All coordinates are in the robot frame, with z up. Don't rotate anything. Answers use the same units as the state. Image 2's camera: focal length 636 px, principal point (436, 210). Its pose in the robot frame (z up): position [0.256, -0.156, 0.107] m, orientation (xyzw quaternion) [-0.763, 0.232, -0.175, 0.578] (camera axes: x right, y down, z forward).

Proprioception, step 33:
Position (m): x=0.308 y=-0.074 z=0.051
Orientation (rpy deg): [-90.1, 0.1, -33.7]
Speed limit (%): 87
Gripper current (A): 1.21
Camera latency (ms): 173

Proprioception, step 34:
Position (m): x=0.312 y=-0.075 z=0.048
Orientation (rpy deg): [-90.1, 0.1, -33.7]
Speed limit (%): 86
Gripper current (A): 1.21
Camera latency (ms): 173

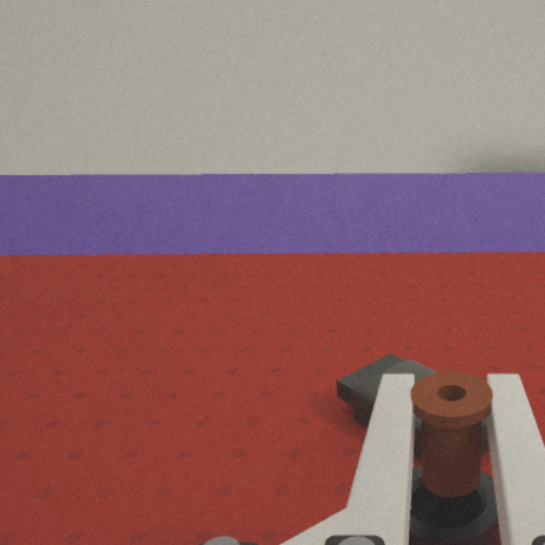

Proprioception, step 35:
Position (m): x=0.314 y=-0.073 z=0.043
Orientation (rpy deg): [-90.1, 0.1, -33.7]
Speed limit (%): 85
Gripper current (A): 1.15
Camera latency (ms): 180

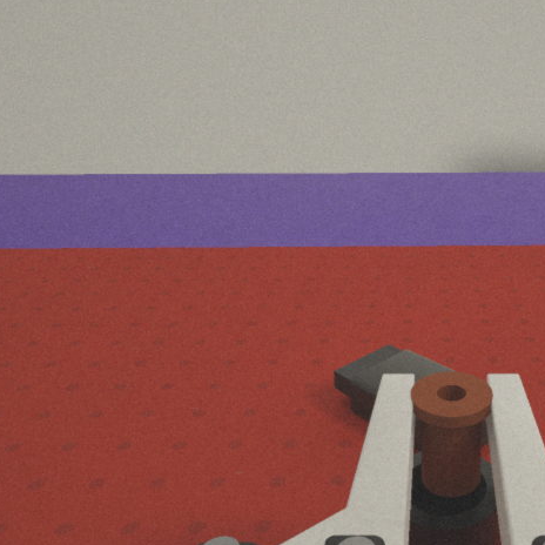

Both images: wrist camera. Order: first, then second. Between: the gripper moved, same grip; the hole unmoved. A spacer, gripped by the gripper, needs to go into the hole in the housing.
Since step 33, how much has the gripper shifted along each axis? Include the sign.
x=0.006 y=0.001 z=-0.008
